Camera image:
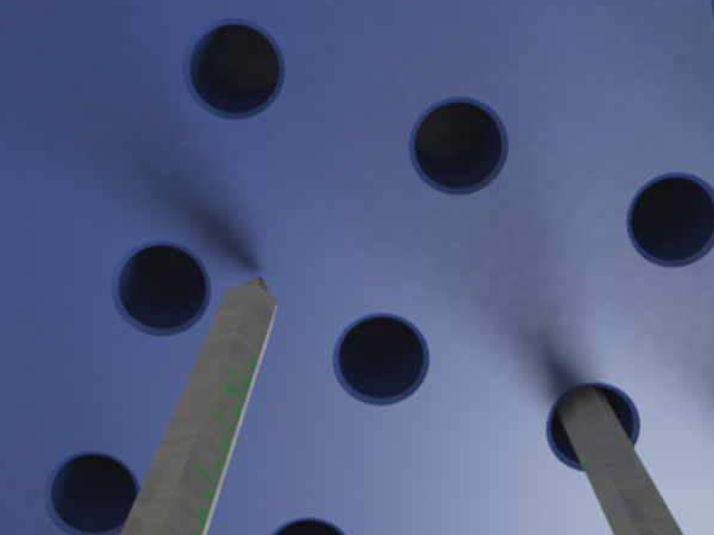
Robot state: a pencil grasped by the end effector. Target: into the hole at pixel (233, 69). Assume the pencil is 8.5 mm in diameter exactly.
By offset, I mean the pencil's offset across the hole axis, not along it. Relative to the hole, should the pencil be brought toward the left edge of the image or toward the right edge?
It should be brought toward the left edge.
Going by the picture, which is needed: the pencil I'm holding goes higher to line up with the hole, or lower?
higher
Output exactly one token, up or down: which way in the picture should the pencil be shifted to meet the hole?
up
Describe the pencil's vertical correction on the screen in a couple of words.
Move it up
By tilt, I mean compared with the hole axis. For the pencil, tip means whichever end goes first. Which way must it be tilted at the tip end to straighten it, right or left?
left
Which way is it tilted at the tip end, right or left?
right
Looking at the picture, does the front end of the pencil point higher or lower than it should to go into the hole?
higher
